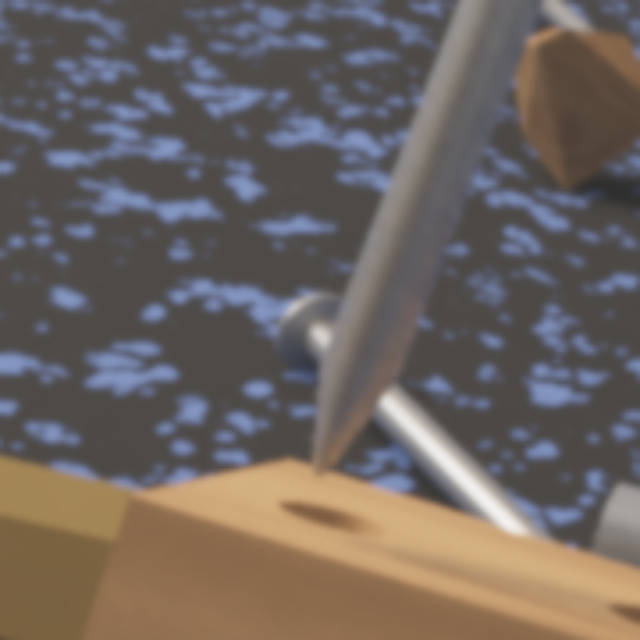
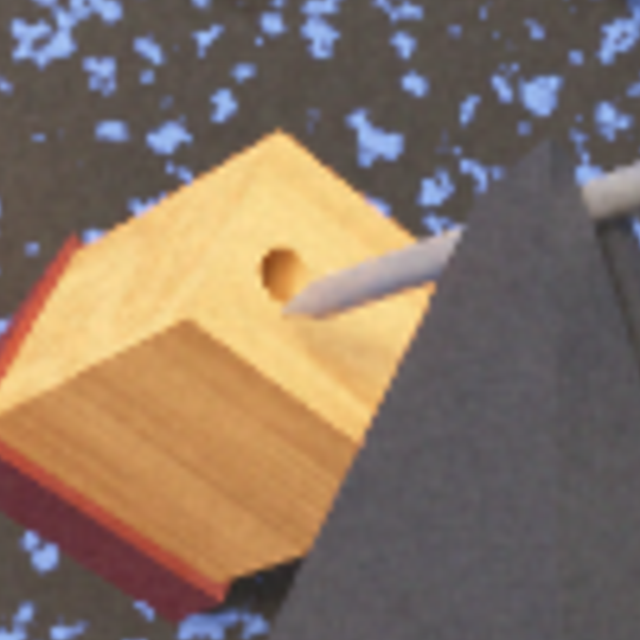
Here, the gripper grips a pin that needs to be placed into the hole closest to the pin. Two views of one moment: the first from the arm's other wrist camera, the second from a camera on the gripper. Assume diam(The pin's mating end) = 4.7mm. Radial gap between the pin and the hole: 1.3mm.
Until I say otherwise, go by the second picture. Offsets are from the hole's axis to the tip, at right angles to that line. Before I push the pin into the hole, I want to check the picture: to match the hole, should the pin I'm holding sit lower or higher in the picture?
higher
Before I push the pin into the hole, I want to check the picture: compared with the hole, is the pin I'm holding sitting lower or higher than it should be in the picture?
lower
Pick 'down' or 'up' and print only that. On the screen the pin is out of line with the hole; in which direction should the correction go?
up
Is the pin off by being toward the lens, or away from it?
Toward the lens, 6 mm.
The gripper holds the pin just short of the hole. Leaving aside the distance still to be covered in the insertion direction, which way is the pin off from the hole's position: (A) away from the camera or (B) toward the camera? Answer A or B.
B
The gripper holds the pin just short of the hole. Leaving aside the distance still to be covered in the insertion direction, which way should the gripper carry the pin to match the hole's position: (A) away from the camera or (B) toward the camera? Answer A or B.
A
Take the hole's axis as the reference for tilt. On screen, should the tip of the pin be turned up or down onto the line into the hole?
down
